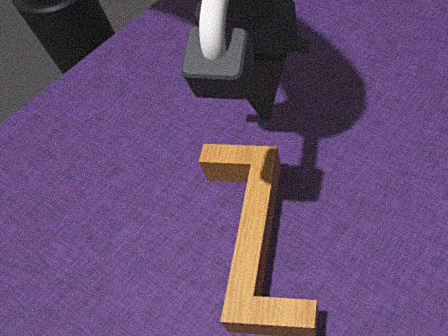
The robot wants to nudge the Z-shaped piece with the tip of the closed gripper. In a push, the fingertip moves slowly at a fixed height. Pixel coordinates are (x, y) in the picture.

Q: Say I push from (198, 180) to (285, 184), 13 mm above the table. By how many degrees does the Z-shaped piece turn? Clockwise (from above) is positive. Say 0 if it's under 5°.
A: 19
